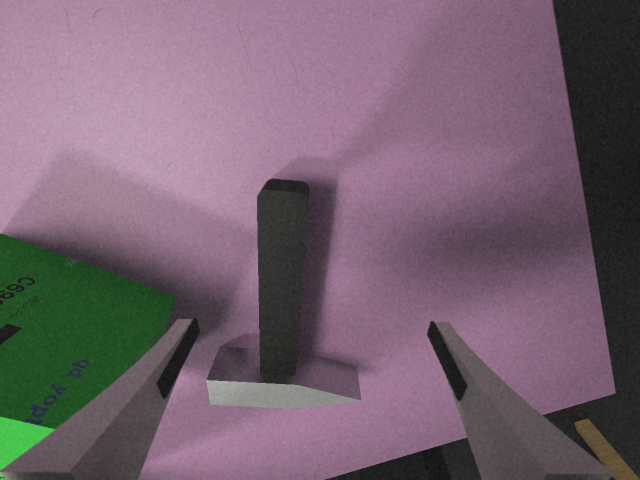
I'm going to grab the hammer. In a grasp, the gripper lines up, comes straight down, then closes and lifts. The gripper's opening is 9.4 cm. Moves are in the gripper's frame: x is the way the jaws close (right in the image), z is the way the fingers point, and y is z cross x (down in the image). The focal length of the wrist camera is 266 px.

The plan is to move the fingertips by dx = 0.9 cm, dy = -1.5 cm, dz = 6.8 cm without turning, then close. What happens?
It swings in the fingers, since they grip too far from its center of mass.

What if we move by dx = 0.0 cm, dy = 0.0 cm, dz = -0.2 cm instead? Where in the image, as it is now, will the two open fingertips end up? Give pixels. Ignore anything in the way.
[196, 328] and [430, 331]

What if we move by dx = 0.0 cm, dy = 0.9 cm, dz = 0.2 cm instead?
[204, 336] and [421, 338]

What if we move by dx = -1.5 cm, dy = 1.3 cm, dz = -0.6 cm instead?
[161, 357] and [390, 360]

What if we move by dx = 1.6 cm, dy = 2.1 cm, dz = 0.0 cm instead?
[244, 360] and [454, 362]
